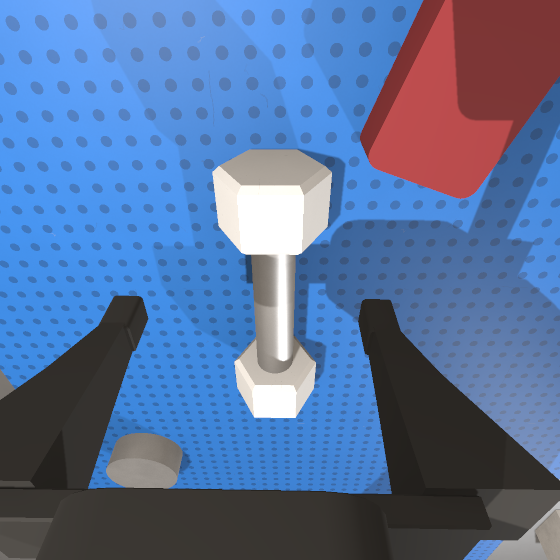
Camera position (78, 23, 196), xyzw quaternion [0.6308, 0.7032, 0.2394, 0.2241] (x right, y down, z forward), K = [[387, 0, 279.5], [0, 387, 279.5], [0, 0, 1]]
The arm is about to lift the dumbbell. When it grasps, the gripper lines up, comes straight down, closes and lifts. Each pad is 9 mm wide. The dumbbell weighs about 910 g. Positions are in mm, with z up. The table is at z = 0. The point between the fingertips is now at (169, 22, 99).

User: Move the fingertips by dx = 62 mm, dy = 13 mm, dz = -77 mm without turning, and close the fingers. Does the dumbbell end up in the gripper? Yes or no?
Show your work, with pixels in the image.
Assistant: Open fingertips: (215, 299) and (337, 301)
Their height above the table: 22 mm
Way in: clear.
The fingers overlap it by 14 mm from their tips.
Width at the pads: 23 mm
Once gripped, the pads press on it head-on.
Weight: about 910 g
Center of mass: (274, 303), 1 mm horizontally from the middle of where it's gripped
The pads can hold that.
Answer: Yes
